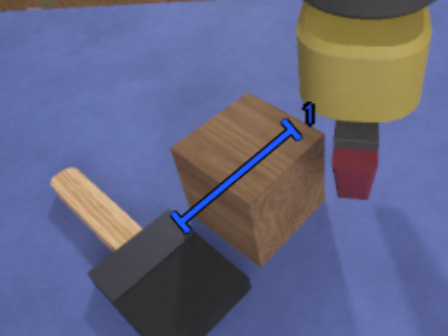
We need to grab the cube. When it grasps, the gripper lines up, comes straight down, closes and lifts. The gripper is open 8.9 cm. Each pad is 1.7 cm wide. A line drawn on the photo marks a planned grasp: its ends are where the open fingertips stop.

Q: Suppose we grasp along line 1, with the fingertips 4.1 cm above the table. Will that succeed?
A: Yes
